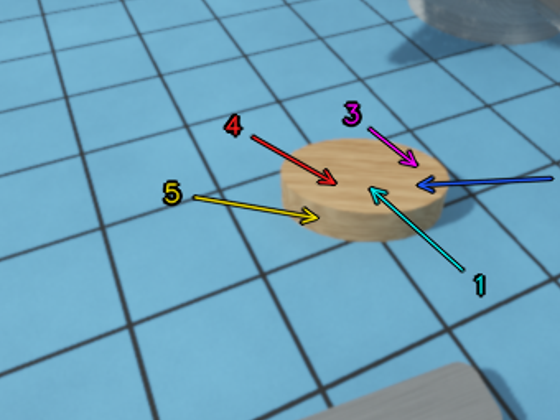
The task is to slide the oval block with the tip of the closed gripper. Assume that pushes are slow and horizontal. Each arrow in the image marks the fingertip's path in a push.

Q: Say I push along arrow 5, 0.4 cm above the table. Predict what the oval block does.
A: It slides, and turns counterclockwise by about 15° (seen from above).
